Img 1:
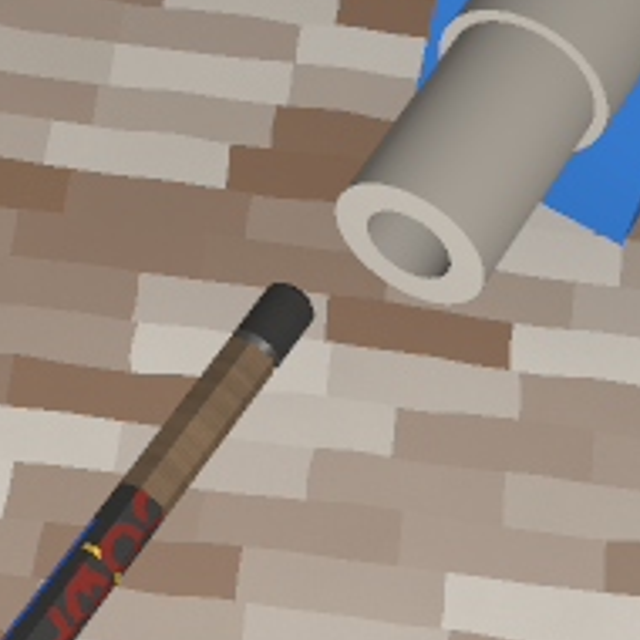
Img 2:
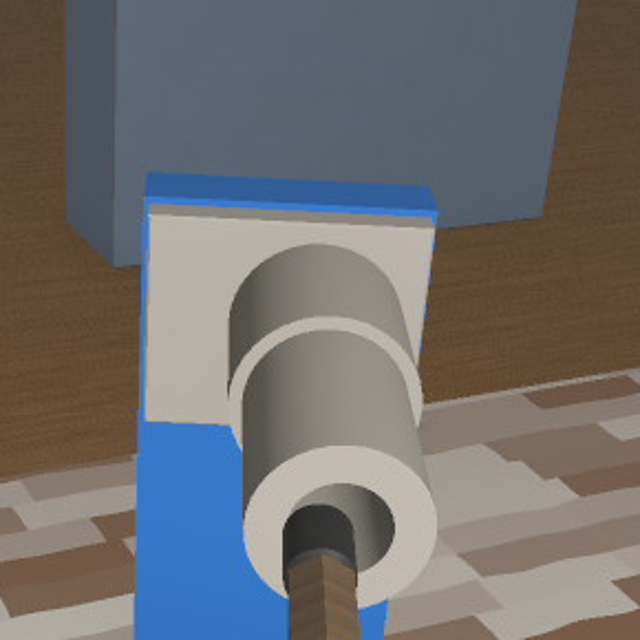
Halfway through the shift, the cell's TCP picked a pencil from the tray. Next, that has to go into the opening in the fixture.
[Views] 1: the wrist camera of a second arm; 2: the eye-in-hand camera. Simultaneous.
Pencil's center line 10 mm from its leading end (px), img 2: (320, 583)
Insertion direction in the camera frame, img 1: [0.54, -0.74, 0.41]
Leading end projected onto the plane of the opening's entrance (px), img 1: (389, 166)
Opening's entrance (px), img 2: (340, 530)
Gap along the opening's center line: 24.9 mm

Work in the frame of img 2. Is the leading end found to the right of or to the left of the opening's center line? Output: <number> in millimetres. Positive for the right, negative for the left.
-2.5

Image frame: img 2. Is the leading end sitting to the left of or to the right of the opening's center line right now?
Left
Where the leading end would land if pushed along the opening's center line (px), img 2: (307, 419)

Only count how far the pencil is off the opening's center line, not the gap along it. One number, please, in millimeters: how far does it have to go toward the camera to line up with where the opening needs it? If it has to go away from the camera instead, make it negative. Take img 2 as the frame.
-15.9 mm

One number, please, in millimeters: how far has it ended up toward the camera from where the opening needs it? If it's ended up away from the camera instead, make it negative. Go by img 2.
+15.9 mm
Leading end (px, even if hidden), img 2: (317, 529)
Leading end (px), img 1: (294, 297)

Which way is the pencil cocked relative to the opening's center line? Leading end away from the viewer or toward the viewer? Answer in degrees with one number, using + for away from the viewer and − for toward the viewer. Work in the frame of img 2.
0
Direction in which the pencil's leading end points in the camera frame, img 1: [0.55, -0.73, 0.39]
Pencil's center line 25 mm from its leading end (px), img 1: (188, 439)
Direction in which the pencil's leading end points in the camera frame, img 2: [0.03, -0.51, 0.86]
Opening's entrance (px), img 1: (408, 245)

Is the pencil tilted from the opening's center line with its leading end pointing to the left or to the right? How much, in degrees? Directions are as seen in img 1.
1° right

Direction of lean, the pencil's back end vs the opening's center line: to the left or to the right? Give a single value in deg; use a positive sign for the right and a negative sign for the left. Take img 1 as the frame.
-1

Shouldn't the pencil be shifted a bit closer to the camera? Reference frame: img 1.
No

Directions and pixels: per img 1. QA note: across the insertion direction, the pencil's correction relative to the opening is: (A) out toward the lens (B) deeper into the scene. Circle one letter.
B
